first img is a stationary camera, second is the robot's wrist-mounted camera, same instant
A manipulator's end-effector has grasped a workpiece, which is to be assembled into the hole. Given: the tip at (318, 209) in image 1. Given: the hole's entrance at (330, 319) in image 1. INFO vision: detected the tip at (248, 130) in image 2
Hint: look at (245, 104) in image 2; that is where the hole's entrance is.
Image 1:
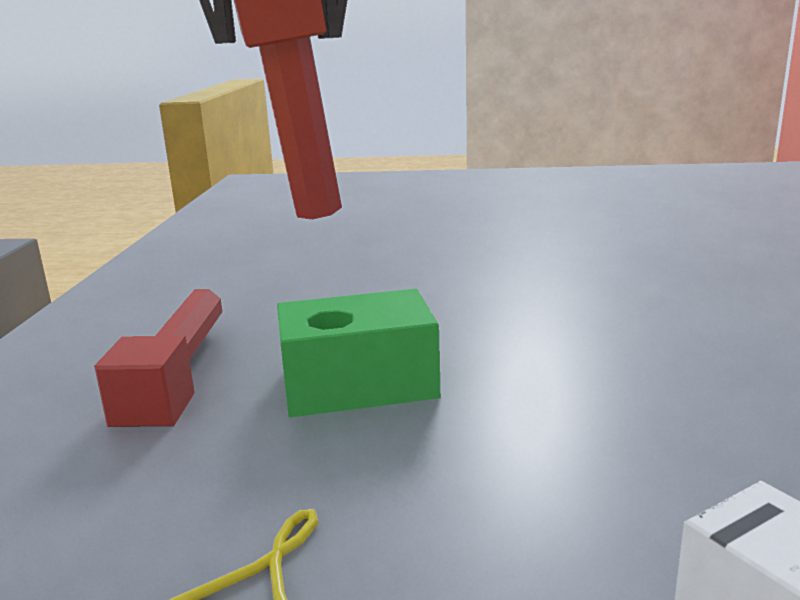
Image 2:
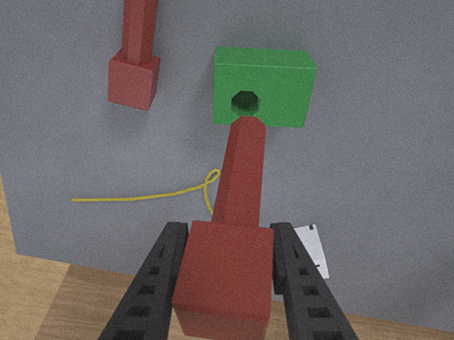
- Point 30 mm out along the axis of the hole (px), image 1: (324, 236)
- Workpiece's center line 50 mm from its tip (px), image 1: (287, 58)
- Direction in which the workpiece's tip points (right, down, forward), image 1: [0.13, 0.85, 0.51]
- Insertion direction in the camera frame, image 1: [0.04, 0.93, 0.37]
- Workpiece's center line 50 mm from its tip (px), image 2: (235, 224)
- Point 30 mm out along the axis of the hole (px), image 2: (247, 132)
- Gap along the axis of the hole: 38.1 mm
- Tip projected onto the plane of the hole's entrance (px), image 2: (245, 94)
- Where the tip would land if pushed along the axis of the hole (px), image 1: (327, 313)
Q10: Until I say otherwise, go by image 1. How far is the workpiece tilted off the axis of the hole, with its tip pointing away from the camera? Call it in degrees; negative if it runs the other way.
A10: 8
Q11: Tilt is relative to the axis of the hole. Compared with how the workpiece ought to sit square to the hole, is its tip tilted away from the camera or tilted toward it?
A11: Away from the camera
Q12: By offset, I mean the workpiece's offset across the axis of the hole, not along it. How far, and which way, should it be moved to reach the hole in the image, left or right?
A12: 1.1 mm right
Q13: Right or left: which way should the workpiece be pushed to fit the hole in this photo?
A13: It should be pushed to the right.
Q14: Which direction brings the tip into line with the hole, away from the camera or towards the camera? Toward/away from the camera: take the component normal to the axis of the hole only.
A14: Towards
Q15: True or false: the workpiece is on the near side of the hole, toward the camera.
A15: False
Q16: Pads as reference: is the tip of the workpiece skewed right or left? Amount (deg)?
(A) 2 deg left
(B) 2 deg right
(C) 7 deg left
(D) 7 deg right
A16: D
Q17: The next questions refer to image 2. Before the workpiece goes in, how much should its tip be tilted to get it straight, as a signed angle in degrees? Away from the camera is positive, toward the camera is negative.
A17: +7°
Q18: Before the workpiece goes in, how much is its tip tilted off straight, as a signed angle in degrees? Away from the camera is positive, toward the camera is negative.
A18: -7°
